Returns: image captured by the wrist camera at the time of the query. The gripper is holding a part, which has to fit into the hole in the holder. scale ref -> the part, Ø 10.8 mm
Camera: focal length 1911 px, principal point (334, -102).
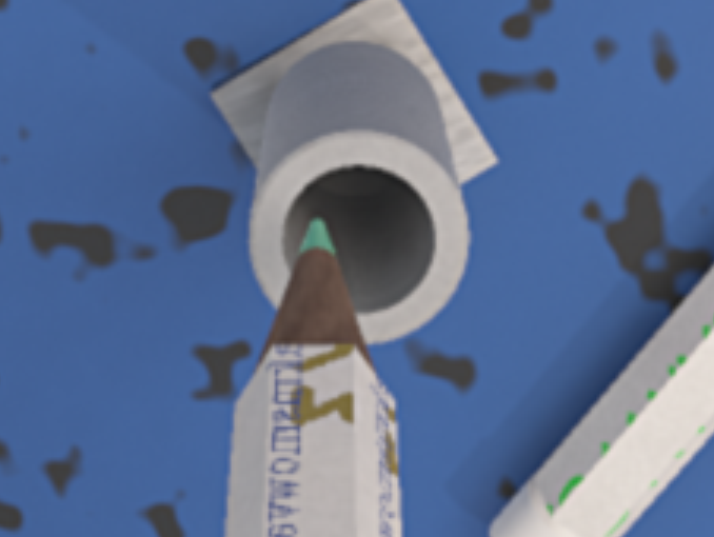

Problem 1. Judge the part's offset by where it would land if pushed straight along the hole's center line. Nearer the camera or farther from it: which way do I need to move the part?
Farther from it.

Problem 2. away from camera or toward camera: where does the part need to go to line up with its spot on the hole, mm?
away from camera, 3 mm

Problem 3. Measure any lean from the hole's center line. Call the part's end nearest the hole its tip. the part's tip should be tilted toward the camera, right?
no

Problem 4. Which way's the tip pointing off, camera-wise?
Toward the camera.

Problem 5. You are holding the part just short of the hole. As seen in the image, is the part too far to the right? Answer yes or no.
No

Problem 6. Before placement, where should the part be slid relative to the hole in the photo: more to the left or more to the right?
It should be slid more to the right.
